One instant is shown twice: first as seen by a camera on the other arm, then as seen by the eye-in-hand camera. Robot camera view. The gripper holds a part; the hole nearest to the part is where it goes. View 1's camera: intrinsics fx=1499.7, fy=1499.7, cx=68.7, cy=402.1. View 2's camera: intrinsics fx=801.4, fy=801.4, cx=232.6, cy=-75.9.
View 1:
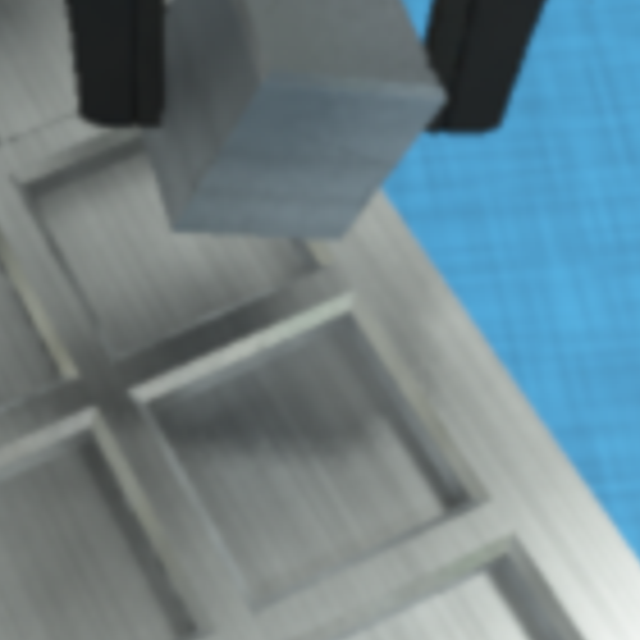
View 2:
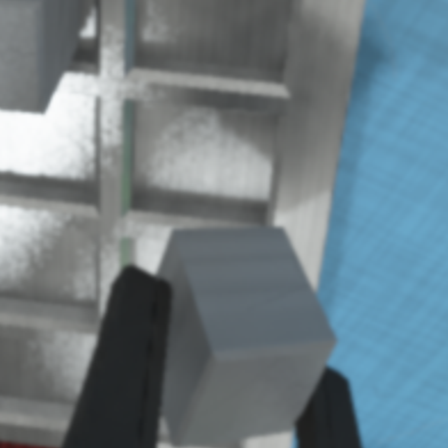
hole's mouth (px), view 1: (168, 216)
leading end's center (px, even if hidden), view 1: (229, 167)
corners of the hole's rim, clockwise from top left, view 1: (22, 177), (215, 96), (321, 258), (118, 347)
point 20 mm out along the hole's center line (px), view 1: (171, 96)
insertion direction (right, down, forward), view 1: [0.05, 0.44, 0.90]
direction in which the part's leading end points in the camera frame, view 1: [-0.33, 0.54, 0.78]
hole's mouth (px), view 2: (200, 170)
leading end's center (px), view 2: (210, 267)
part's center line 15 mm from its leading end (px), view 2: (243, 360)
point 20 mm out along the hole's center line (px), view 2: (183, 272)
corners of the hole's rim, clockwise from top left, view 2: (130, 105), (279, 121), (265, 232), (128, 216)
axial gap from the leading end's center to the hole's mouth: 13.8 mm
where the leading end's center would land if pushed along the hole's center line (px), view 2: (219, 199)
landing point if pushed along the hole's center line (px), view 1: (223, 245)
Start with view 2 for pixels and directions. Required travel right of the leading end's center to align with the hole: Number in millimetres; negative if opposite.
-3.7
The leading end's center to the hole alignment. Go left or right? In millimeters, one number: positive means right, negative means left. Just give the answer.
-3.7
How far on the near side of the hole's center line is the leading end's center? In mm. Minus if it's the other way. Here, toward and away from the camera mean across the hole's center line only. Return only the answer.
-5.5
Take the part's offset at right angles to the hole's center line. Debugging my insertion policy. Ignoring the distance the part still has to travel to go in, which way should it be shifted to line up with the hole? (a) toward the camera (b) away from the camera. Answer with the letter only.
a
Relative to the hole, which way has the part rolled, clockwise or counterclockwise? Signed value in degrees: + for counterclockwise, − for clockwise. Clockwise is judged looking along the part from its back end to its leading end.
-14
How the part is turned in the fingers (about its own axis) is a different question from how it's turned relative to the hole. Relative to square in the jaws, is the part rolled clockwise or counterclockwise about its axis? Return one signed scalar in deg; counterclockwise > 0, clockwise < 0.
17
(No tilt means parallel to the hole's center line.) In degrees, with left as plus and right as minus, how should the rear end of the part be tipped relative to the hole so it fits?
+23°
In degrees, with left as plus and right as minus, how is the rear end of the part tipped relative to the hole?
-23°
